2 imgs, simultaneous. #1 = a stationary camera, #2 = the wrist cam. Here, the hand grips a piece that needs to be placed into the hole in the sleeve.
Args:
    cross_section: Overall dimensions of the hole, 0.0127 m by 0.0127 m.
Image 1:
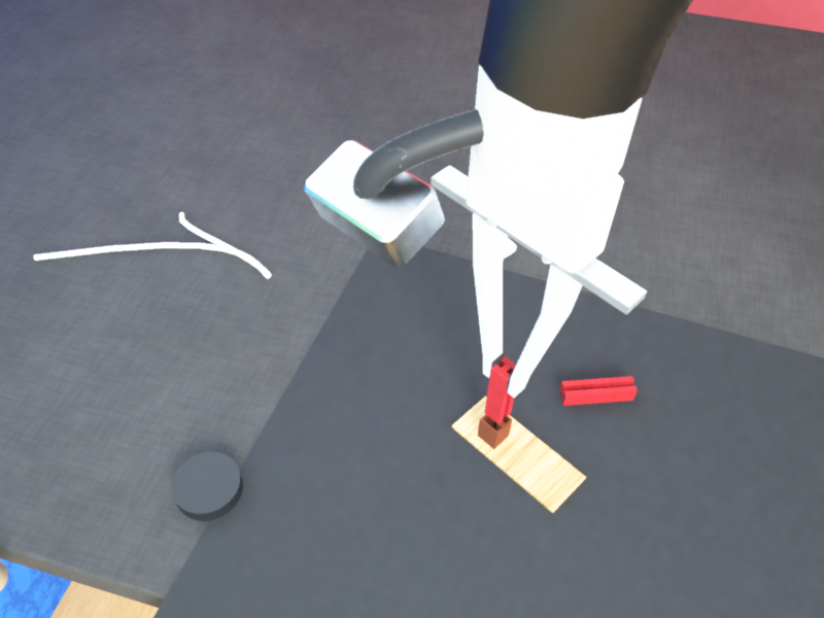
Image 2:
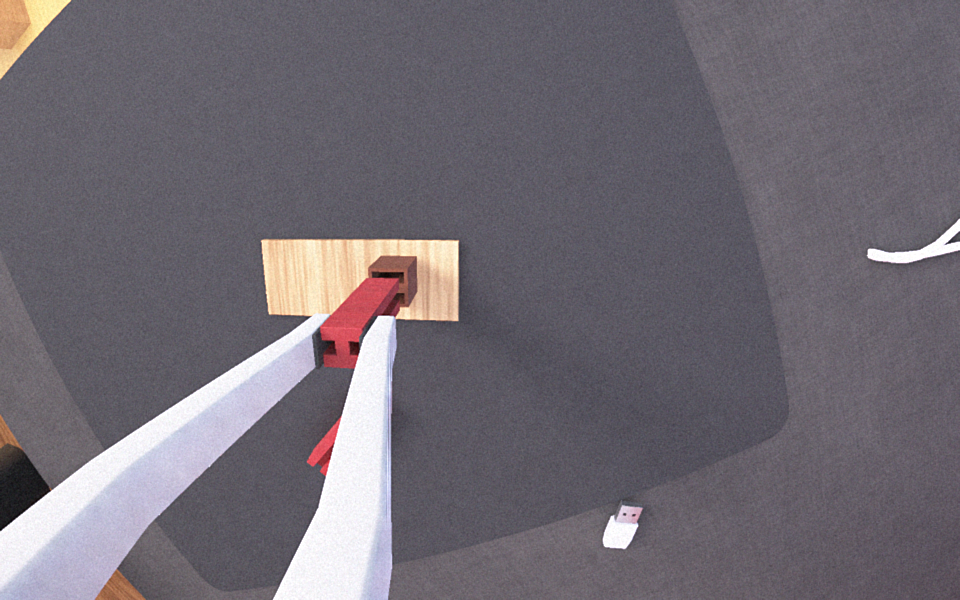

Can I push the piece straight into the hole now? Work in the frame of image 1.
Yes. It's lined up and straight, so slide it straight in.
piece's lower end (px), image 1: [497, 413]
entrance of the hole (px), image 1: [496, 419]
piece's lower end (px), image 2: [383, 294]
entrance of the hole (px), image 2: [388, 287]
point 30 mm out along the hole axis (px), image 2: [368, 313]
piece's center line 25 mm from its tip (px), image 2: [366, 316]
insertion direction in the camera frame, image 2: [0.05, -0.31, 0.95]
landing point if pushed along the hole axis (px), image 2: [387, 287]
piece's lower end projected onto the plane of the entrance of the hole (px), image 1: [496, 419]
